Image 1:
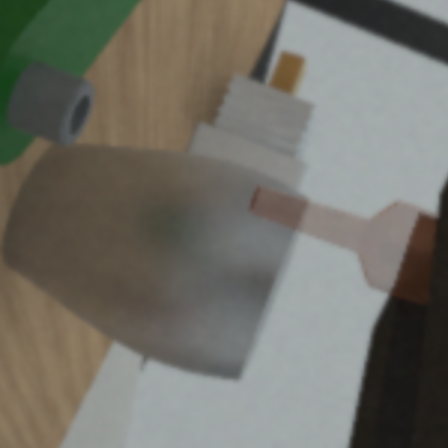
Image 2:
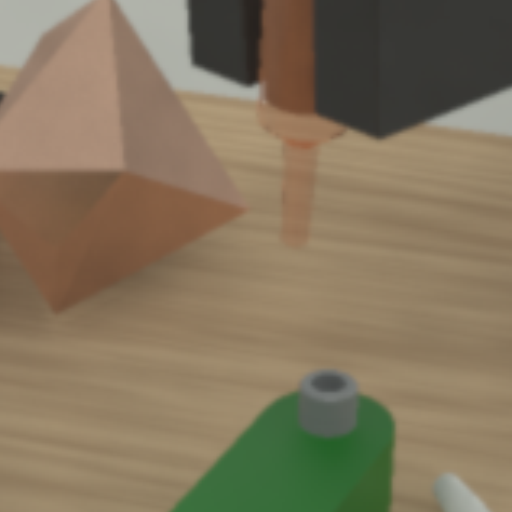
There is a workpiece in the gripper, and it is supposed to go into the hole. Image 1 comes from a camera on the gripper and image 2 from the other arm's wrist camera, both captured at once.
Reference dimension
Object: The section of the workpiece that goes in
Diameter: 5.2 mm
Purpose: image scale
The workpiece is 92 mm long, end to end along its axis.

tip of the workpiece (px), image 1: (254, 199)
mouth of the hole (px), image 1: (79, 114)
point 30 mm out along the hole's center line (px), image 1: (296, 196)
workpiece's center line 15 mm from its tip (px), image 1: (354, 233)
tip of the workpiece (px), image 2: (294, 240)
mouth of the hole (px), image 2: (328, 383)
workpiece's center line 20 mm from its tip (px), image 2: (303, 116)
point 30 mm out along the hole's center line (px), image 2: (333, 210)
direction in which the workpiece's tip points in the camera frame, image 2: [-0.09, 0.80, 0.60]
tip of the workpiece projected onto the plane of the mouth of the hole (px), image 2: (292, 379)
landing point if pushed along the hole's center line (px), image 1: (84, 135)
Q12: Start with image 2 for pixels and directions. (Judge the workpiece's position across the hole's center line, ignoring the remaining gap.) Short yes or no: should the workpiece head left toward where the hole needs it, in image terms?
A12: No
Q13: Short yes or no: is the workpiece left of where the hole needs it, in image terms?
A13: Yes
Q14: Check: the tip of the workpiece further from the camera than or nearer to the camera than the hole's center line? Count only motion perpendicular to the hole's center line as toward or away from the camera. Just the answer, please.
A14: further
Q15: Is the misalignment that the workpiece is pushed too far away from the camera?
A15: Yes
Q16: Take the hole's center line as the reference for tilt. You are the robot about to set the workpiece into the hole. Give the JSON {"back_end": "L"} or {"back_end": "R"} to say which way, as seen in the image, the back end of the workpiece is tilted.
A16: {"back_end": "R"}
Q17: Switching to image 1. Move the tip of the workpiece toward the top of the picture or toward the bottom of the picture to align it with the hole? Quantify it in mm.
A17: 2.4 mm up
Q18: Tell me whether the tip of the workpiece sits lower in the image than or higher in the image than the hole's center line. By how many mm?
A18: 2.4 mm lower
